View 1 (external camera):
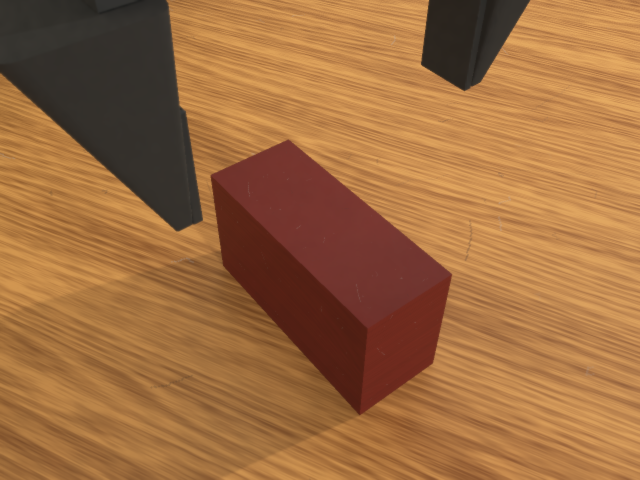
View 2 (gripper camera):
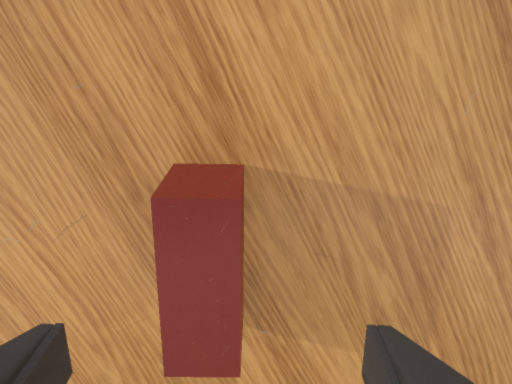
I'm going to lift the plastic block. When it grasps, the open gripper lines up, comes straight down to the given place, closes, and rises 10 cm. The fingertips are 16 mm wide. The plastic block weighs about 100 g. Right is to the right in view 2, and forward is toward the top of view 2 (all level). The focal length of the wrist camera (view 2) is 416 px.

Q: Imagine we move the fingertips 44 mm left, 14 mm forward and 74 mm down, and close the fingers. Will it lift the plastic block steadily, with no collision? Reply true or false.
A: false

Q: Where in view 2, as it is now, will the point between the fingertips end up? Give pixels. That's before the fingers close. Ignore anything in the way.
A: [126, 201]

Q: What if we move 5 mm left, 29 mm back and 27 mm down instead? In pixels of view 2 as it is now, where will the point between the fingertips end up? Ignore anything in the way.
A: [212, 363]

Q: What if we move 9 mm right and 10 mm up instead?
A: [250, 376]

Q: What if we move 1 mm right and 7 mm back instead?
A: [220, 370]
